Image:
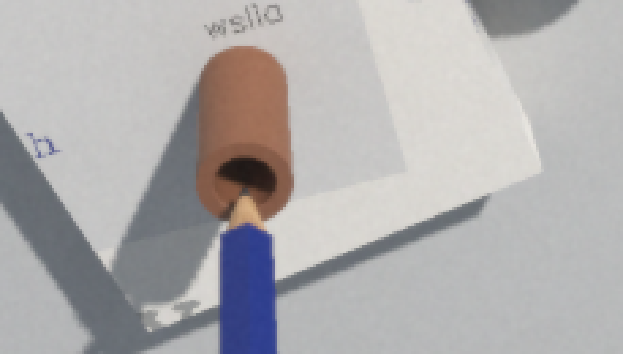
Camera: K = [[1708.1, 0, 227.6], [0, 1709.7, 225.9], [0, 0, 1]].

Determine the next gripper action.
It's lined up and straight, so push it straight in.

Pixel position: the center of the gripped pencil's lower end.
(244, 189)

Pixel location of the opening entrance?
(244, 184)

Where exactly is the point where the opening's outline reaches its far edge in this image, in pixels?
(245, 210)

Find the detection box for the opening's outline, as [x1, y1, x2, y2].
[214, 158, 275, 210]

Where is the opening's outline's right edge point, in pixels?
(275, 183)

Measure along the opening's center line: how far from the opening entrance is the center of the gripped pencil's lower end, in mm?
1 mm

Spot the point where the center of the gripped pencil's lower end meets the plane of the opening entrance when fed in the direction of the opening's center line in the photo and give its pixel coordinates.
(244, 183)

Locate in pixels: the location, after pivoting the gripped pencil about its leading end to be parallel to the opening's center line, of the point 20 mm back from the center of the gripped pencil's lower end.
(246, 284)
